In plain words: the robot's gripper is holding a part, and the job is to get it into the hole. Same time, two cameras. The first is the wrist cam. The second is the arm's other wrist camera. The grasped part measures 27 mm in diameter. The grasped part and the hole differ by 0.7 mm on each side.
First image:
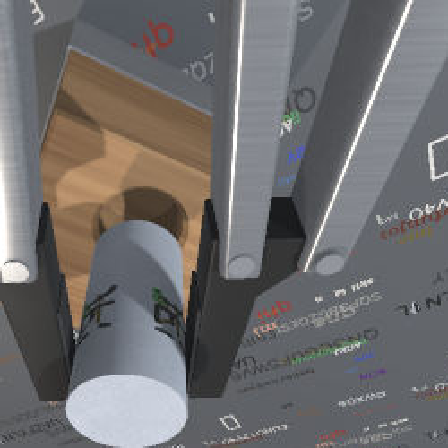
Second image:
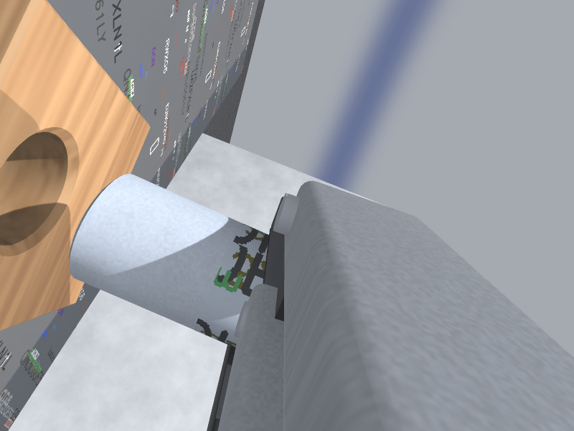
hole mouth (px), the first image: [140, 230]
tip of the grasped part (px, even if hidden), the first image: [137, 258]
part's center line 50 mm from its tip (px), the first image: [128, 382]
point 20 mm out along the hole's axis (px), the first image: [140, 269]
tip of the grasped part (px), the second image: [104, 224]
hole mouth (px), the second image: [38, 192]
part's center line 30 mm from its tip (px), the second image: [221, 275]
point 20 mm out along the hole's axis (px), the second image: [120, 222]
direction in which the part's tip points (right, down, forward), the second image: [-0.91, -0.41, -0.04]
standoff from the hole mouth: 17.2 mm
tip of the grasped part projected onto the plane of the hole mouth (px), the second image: [32, 198]
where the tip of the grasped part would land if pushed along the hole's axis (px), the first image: [137, 225]
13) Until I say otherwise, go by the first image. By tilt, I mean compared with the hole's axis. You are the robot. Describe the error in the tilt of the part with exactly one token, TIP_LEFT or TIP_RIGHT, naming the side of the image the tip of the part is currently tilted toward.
TIP_RIGHT
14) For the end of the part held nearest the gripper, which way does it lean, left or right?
left
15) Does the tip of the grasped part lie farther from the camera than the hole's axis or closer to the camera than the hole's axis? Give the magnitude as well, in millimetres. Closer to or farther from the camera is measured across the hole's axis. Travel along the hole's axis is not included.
closer, 2.1 mm
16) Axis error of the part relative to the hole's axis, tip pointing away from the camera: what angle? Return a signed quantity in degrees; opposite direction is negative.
3
